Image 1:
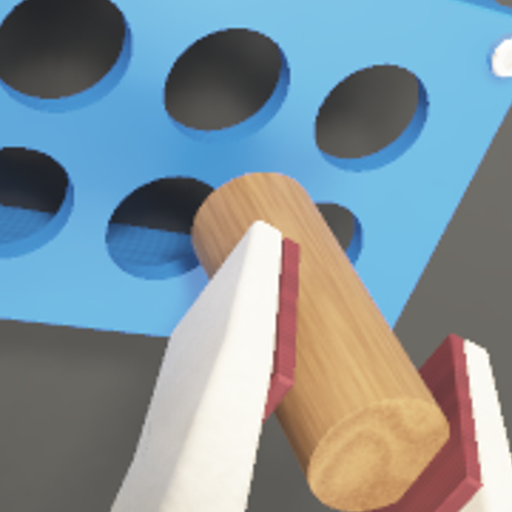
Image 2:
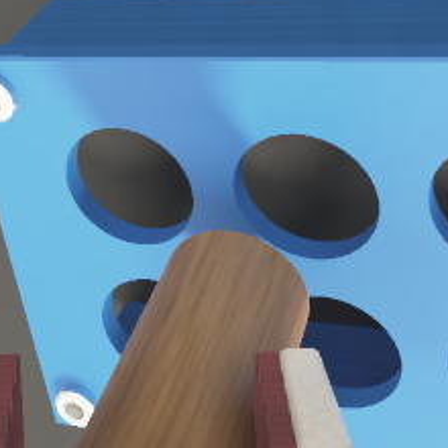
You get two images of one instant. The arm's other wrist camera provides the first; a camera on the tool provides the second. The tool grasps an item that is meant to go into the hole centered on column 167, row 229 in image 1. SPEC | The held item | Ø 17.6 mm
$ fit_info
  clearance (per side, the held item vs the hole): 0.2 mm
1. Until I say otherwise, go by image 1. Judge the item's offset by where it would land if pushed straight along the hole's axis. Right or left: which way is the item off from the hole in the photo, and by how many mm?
Right, 10.7 mm
